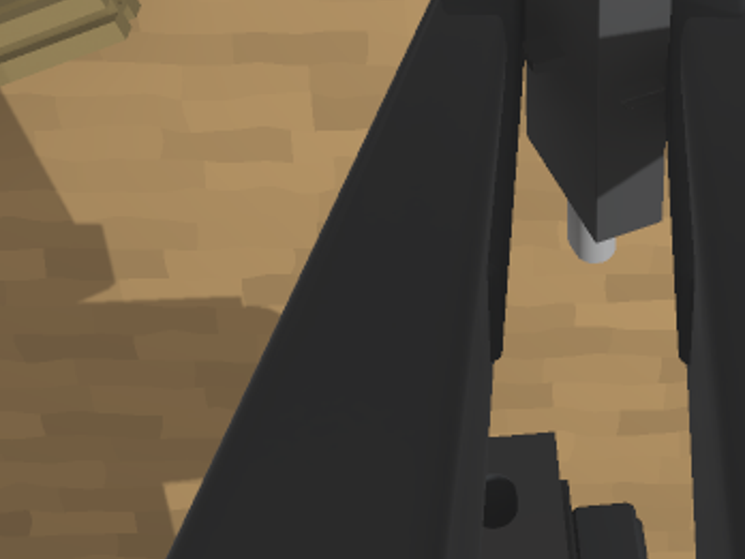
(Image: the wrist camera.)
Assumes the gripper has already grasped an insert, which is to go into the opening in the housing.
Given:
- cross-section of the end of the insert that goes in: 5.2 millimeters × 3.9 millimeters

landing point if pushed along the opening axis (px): (589, 452)
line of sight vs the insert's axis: 45°
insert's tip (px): (591, 243)
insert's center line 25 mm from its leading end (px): (593, 24)
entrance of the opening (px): (493, 500)
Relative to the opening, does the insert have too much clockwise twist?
No.
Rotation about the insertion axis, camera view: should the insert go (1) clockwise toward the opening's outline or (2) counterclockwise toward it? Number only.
1
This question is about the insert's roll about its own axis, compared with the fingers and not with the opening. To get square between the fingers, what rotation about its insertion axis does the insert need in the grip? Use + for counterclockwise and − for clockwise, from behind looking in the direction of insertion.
-26°
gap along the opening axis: 2.9 cm
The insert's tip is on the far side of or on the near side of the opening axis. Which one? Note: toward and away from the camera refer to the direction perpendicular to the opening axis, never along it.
far side
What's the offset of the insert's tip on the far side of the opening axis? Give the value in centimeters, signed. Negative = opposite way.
+0.5
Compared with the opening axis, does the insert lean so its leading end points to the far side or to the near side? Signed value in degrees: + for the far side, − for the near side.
0
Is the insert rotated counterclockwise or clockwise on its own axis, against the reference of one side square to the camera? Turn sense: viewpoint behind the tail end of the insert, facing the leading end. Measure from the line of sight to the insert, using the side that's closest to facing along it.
counterclockwise
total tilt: 0°
